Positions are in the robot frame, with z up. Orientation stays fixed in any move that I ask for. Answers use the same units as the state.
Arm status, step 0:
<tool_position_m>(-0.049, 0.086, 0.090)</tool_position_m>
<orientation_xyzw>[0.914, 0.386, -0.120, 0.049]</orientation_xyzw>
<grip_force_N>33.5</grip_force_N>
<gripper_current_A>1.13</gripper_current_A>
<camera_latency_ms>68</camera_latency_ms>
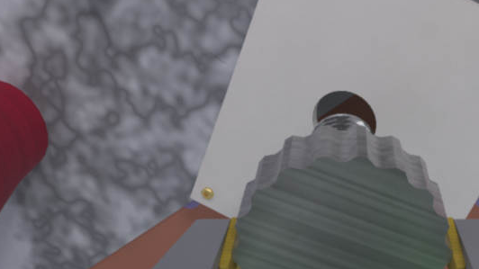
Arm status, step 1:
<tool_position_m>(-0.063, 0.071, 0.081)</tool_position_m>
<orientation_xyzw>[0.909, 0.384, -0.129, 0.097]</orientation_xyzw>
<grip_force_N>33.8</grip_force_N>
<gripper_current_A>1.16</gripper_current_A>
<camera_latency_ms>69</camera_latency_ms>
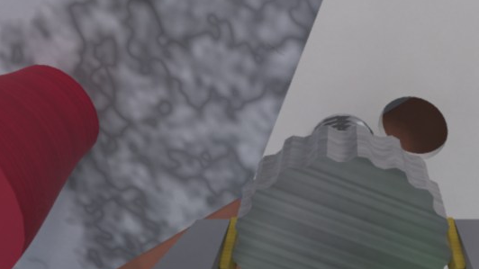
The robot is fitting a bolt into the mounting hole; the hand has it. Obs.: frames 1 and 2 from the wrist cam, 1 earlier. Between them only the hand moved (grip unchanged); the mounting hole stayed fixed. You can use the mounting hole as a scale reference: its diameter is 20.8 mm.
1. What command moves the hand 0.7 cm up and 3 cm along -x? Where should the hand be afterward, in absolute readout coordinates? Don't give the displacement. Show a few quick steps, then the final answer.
Now at (-0.063, 0.071, 0.081)
Move by (-0.030, 0.000, 0.007)
x: -0.063 - 0.030 = -0.093
y: 0.071 + 0.000 = 0.071
z: 0.081 + 0.007 = 0.088
Answer: (-0.093, 0.071, 0.088)
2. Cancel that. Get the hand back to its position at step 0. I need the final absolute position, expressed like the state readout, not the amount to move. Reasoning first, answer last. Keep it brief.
Now at (-0.063, 0.071, 0.081)
Move by (0.014, 0.015, 0.009)
x: -0.063 + 0.014 = -0.049
y: 0.071 + 0.015 = 0.086
z: 0.081 + 0.009 = 0.090
Answer: (-0.049, 0.086, 0.090)
